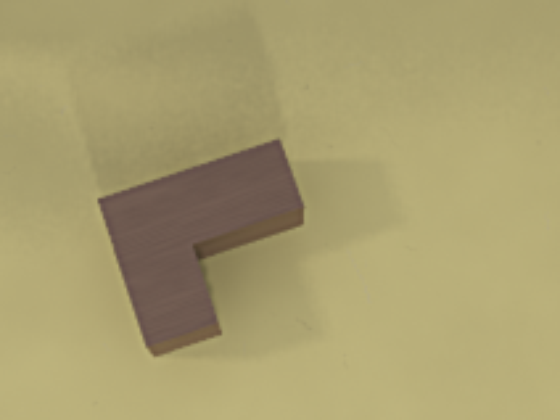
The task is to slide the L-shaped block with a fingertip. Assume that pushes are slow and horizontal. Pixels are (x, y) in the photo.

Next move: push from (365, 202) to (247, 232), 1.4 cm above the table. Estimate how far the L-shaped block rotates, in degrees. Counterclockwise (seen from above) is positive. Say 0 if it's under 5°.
0
